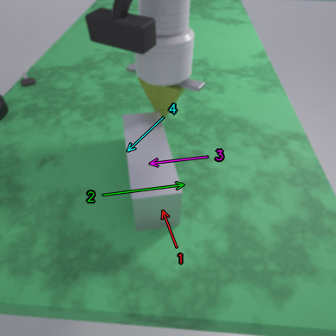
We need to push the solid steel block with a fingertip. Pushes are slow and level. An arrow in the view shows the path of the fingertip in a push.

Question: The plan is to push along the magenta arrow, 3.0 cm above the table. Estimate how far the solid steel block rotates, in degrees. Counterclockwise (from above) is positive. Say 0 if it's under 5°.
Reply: 0
